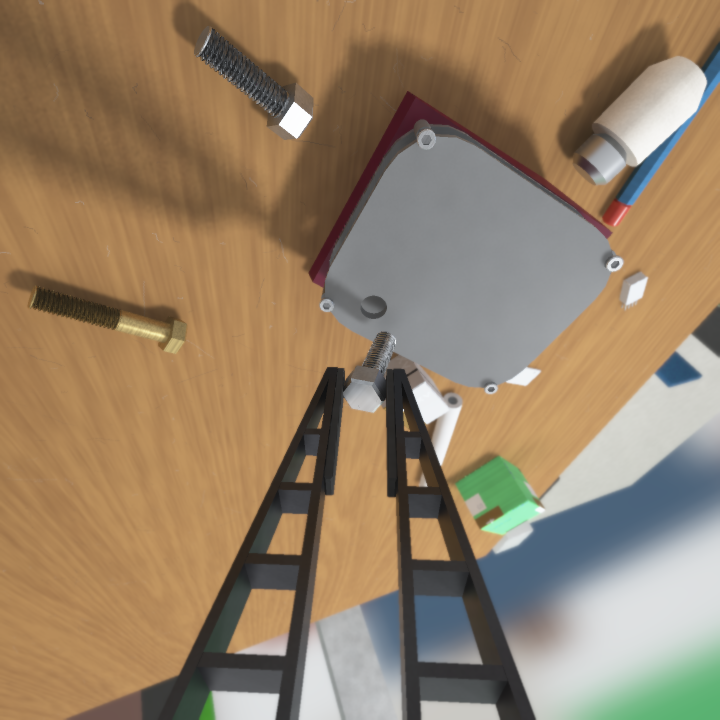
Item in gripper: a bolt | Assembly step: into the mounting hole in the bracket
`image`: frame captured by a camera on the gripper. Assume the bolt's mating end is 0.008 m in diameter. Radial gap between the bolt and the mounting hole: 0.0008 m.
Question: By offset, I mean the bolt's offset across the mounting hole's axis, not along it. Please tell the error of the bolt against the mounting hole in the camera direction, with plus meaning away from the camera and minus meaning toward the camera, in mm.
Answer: +10 mm
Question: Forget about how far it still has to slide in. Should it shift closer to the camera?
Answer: Yes
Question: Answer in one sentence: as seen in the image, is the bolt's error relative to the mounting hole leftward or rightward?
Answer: Its error is rightward.
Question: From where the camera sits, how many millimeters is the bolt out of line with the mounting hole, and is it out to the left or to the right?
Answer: 4 mm, to the right
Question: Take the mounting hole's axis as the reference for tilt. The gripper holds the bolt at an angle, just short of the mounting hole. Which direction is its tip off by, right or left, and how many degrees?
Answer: Right, 14 degrees
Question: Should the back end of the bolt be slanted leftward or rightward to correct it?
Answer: It should be slanted rightward.
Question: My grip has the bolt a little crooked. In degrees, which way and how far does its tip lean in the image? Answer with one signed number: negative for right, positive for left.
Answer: -14°
